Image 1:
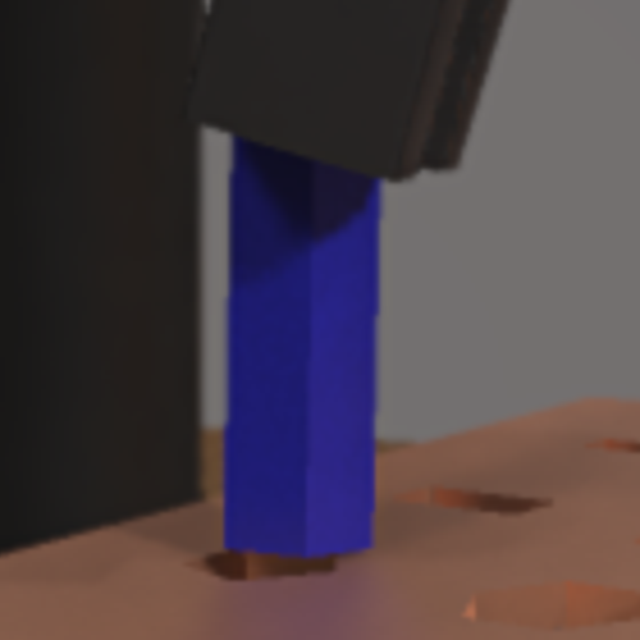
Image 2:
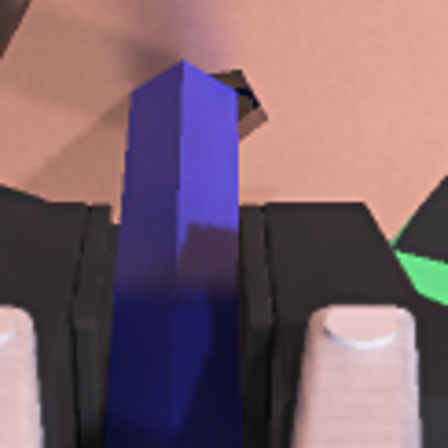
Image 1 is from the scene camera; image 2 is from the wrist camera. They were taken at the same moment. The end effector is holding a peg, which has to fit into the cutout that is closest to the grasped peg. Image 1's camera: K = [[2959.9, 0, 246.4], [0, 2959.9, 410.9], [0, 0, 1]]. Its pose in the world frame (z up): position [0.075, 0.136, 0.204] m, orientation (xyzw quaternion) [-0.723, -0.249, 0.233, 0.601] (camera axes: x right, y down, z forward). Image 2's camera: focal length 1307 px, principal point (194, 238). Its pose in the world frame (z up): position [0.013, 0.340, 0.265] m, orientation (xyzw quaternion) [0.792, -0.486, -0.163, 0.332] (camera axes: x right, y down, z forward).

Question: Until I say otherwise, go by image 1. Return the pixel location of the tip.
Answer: (294, 544)
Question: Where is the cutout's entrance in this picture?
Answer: (266, 562)
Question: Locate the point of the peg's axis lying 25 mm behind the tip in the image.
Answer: (302, 195)
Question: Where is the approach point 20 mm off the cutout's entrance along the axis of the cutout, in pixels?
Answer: (256, 282)
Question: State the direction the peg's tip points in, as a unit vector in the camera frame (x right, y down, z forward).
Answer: [-0.02, 0.99, 0.10]
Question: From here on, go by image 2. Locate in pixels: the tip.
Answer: (184, 106)
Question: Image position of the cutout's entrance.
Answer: (211, 113)
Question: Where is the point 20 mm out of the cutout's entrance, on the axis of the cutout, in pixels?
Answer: (227, 246)
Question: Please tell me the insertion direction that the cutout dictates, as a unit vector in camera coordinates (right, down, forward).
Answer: [-0.06, -0.68, 0.73]
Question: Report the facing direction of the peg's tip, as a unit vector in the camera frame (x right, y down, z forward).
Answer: [0.01, -0.65, 0.76]
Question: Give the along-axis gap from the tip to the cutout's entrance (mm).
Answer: 0.6 mm
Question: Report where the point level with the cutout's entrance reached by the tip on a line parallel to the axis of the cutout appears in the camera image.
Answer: (183, 102)
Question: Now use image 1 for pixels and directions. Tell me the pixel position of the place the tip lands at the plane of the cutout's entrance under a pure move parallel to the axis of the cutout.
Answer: (295, 553)
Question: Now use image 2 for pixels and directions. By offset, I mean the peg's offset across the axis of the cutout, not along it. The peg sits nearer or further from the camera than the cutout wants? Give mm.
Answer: Nearer, 1.8 mm.
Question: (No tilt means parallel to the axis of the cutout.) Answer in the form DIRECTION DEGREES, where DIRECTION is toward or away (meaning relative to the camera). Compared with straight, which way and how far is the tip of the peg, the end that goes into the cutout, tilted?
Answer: away 3
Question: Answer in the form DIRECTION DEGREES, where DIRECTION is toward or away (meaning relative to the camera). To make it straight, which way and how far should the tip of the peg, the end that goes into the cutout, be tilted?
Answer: toward 3
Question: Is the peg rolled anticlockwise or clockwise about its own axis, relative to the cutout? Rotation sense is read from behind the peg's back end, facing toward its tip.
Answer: anticlockwise
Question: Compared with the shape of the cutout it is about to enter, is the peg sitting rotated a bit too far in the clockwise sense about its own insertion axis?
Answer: No
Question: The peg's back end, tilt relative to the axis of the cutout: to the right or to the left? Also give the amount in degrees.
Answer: left, 4°
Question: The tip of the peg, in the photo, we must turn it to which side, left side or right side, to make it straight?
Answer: left
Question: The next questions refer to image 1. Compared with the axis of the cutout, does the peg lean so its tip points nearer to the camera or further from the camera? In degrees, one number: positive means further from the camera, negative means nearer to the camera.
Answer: -4
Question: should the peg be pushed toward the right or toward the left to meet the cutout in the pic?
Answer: toward the left
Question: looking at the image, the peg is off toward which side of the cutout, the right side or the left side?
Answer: the right side
